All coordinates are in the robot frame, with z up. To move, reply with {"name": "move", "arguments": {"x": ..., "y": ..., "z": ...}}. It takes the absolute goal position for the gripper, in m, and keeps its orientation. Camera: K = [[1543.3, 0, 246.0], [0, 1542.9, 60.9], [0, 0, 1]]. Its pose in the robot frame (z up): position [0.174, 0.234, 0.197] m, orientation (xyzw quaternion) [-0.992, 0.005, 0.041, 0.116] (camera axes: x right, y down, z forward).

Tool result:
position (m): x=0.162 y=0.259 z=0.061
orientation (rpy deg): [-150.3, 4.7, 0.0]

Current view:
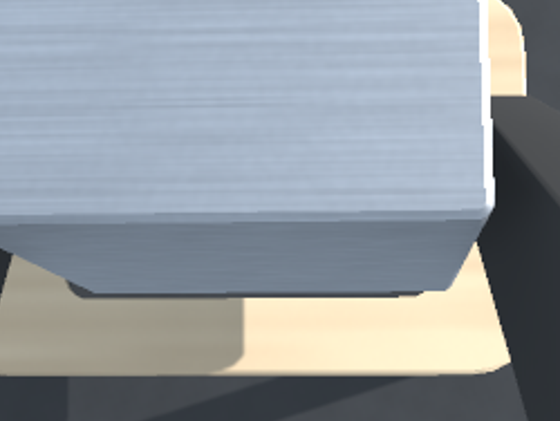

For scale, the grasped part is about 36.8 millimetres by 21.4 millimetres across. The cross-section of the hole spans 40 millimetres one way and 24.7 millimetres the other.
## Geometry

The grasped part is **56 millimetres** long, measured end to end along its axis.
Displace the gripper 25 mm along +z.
{"name": "move", "arguments": {"x": 0.162, "y": 0.259, "z": 0.086}}
